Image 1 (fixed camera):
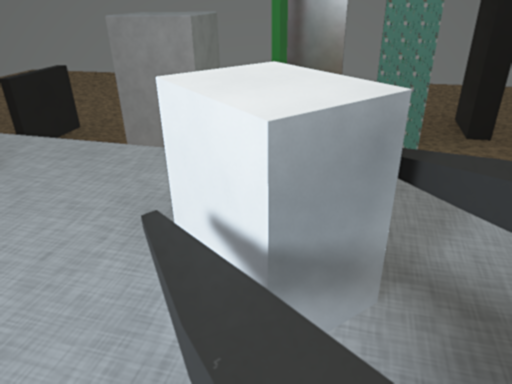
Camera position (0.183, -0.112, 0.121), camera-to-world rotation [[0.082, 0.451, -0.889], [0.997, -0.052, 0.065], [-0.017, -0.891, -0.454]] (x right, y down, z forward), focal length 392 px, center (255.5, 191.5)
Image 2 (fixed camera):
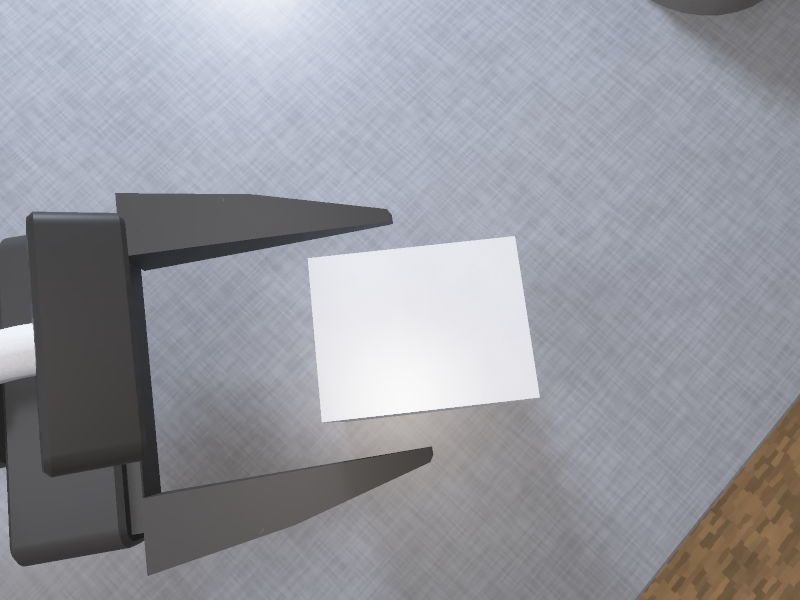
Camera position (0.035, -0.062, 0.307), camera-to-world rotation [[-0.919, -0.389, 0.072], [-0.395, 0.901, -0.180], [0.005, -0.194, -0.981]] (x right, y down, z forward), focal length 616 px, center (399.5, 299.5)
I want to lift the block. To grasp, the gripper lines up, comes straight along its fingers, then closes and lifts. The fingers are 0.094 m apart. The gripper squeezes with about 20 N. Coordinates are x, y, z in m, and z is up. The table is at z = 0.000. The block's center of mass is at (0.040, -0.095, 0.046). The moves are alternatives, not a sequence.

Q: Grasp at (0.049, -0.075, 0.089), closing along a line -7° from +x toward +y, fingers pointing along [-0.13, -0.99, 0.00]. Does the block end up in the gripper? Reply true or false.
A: false

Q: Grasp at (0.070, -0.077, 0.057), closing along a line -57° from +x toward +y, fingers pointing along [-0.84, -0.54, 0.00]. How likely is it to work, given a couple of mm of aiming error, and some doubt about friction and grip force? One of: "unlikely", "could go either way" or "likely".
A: could go either way

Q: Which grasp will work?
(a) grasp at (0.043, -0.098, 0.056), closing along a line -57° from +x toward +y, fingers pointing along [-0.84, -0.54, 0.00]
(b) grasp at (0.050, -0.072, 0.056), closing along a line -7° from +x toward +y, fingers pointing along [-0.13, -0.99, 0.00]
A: (a)

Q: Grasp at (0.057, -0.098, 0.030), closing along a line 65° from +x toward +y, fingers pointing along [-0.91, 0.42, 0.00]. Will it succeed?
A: No

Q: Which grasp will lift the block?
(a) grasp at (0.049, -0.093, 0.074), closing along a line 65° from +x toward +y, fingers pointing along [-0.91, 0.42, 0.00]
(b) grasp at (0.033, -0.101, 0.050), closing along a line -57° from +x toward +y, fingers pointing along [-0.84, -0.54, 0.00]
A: (b)
